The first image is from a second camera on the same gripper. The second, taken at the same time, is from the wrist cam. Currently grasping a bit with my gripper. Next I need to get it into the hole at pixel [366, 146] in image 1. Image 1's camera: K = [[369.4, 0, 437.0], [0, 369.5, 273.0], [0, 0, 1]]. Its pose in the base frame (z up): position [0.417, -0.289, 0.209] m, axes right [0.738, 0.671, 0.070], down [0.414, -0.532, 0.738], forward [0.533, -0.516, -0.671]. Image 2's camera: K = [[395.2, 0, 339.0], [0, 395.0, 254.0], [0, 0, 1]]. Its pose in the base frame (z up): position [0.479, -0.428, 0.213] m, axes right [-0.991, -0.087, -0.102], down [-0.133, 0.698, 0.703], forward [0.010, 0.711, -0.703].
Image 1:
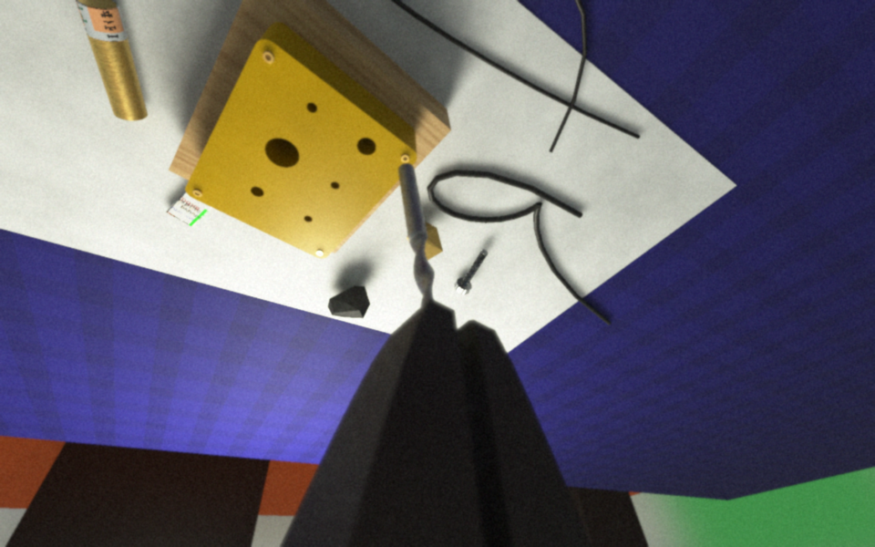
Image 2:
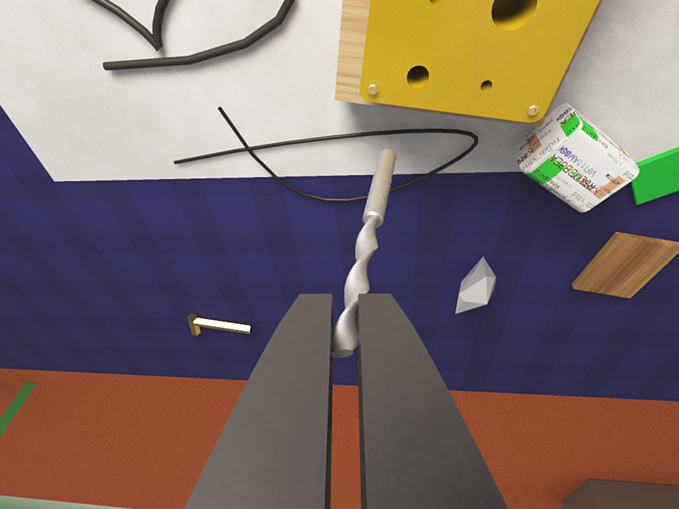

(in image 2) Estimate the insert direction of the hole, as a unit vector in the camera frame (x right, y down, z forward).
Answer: [0.10, -0.70, 0.70]
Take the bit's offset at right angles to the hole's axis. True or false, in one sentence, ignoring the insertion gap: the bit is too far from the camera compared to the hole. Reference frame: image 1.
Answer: False, it is not too far from the camera.
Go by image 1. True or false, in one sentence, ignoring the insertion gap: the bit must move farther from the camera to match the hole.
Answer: True, it must move farther from the camera.
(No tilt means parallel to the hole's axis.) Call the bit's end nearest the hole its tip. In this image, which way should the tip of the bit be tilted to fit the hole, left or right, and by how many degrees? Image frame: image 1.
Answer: Right, 5.5 degrees
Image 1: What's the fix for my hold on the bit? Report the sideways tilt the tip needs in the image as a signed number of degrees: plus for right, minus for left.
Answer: 5.5°
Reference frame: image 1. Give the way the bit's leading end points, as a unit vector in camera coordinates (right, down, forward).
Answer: [-0.16, -0.77, 0.62]
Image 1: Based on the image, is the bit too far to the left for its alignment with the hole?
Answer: No
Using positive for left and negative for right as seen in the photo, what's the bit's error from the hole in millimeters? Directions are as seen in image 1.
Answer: -17.0 mm
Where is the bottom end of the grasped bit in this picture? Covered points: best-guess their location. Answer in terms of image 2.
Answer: [387, 155]
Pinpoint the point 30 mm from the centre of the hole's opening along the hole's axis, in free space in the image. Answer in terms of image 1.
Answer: [362, 183]
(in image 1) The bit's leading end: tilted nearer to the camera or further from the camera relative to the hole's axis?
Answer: nearer
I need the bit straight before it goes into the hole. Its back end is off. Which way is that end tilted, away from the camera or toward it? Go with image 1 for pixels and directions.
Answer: Away from the camera.
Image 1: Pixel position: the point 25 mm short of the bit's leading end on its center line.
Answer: [413, 211]
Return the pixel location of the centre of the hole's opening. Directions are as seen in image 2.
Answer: [417, 76]
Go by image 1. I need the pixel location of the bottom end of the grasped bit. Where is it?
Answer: [406, 169]
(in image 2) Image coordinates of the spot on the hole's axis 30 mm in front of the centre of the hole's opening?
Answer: [421, 110]
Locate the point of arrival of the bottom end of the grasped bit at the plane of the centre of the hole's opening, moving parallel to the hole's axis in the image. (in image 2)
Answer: [388, 116]
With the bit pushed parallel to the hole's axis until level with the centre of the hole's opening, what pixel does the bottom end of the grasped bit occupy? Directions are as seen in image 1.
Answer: [405, 129]
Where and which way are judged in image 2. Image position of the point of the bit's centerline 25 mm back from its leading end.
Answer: [378, 195]
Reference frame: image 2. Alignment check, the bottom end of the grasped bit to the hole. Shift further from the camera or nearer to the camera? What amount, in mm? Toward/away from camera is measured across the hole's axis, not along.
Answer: 15.5 mm nearer
